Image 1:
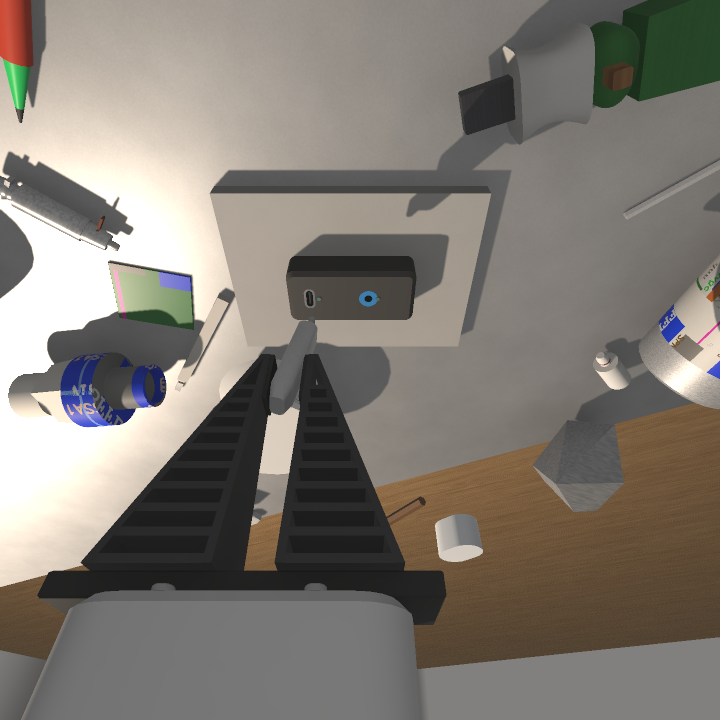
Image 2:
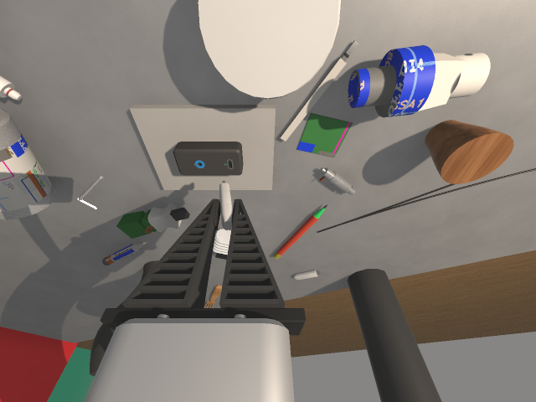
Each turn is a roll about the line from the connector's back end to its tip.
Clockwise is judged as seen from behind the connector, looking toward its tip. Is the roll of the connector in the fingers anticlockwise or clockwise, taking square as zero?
clockwise
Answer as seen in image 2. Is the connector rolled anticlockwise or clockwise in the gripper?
clockwise
